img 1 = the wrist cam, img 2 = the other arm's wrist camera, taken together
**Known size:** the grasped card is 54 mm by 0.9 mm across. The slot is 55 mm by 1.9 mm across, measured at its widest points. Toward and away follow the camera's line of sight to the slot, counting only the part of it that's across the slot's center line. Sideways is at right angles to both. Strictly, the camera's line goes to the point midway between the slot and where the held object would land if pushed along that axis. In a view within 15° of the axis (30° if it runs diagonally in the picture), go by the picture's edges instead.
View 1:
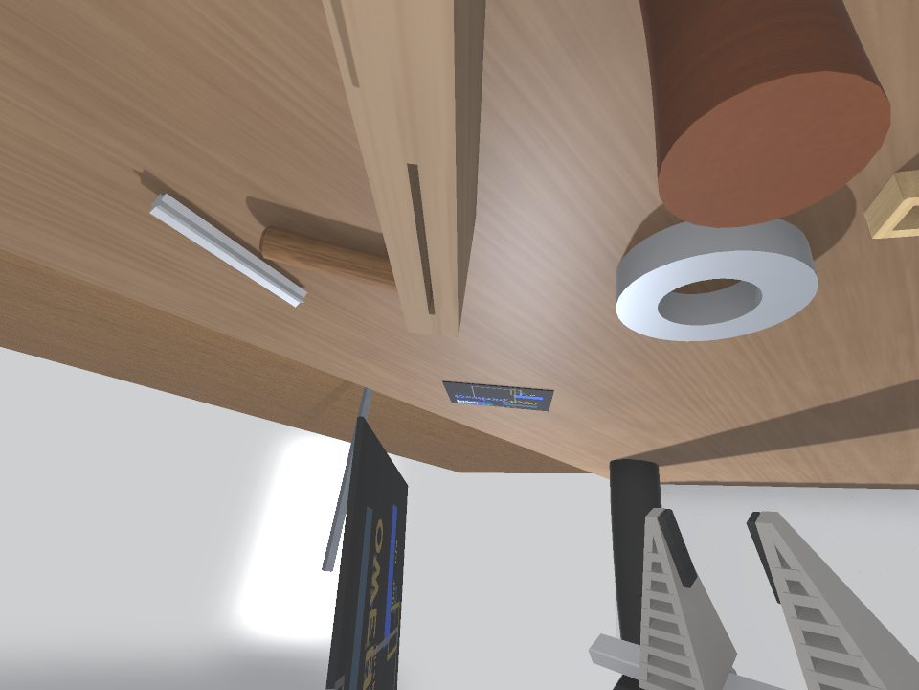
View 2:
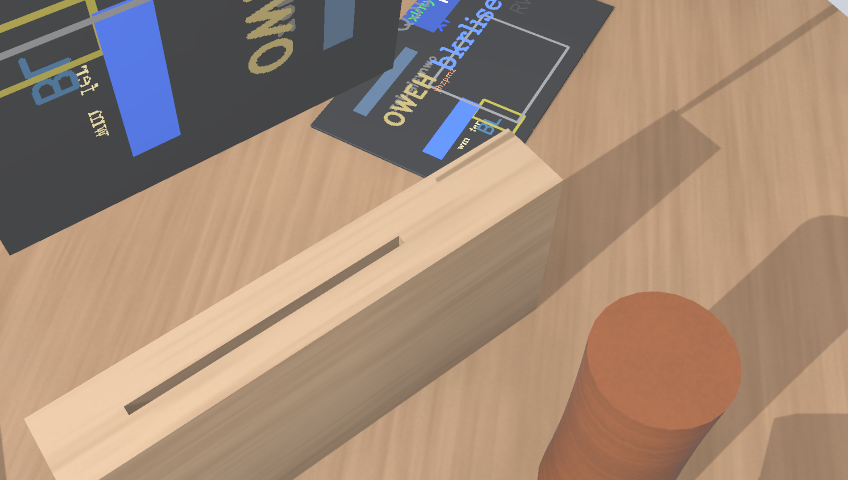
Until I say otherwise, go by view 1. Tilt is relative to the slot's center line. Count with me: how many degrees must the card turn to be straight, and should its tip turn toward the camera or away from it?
4.7 degrees, toward the camera.

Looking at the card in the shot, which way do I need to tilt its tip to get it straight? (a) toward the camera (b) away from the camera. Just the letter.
a

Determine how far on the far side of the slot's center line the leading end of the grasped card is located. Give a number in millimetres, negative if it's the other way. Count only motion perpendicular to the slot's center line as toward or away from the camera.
0.3

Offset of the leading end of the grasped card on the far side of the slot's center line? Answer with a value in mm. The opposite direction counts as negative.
0.3
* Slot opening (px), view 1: (424, 258)
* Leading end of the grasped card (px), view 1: (390, 460)
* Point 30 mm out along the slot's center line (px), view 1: (400, 378)
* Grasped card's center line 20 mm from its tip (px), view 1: (381, 581)
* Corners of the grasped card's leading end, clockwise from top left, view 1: (359, 419), (366, 419), (407, 483), (403, 483)
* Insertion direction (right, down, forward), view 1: [0.13, -0.90, 0.41]
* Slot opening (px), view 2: (272, 319)
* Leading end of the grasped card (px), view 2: (217, 151)
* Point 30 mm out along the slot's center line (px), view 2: (240, 218)
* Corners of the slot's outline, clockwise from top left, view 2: (126, 404), (396, 237), (402, 244), (131, 413)
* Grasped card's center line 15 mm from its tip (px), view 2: (206, 72)
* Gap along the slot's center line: 46.3 mm
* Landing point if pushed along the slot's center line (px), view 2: (273, 325)
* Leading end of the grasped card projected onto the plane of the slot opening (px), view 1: (429, 260)
